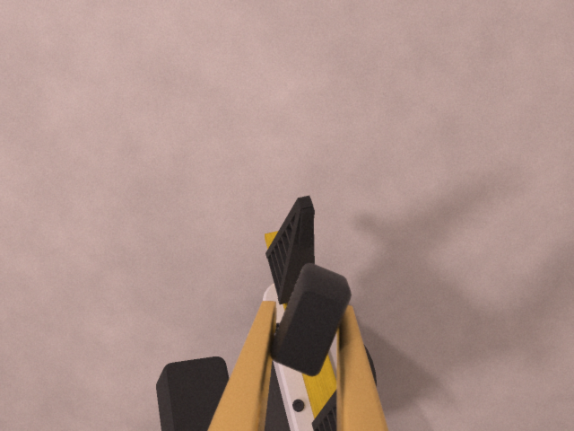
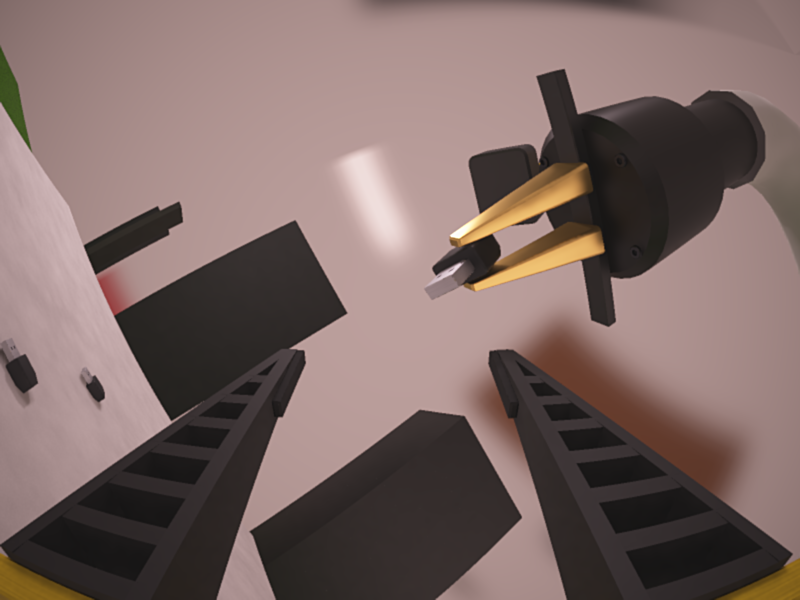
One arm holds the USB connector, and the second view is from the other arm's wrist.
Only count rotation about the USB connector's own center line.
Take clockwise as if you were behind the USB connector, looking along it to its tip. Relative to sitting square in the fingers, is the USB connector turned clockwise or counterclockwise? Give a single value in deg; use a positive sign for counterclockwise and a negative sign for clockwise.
-19.5

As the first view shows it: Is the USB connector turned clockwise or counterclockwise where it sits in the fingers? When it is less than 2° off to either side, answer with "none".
clockwise

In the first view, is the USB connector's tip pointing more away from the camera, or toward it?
away

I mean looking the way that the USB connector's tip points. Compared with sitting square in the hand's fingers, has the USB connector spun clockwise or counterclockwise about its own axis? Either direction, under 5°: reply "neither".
clockwise

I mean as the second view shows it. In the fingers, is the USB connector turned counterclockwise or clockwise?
counterclockwise
